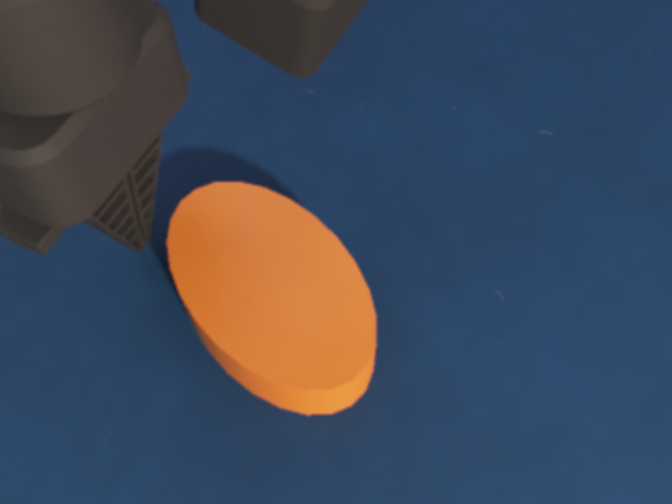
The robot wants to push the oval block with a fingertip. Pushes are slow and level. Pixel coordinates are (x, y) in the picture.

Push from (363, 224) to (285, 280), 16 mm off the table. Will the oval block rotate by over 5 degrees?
No
